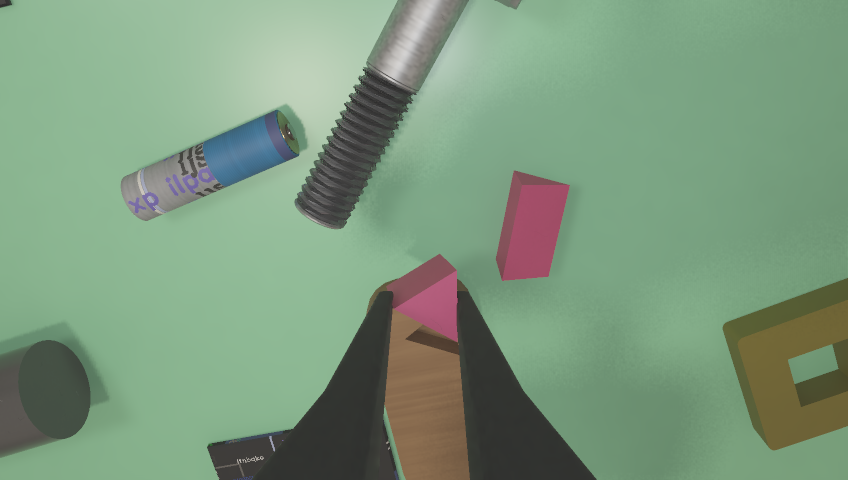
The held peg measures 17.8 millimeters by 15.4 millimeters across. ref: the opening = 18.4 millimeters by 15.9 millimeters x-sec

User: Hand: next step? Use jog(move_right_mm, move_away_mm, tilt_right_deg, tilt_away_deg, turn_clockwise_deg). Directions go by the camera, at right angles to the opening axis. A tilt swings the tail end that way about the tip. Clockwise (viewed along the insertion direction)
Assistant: jog(4.4, 21.1, -7, 12, -12)
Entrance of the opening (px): (438, 332)
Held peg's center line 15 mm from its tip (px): (428, 295)
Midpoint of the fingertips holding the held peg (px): (423, 296)
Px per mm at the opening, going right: 3.2
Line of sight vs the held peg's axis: 13°
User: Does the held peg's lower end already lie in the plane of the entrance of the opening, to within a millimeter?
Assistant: No
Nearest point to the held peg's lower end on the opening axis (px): (438, 350)
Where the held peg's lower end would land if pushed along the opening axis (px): (422, 270)
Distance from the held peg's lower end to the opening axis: 21.6 mm
